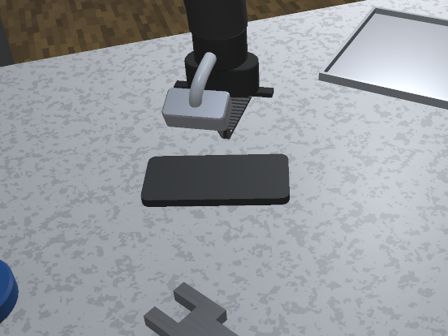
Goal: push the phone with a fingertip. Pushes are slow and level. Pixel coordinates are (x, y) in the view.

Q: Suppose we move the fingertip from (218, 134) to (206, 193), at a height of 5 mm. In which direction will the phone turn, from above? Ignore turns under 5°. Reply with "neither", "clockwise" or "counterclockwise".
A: counterclockwise
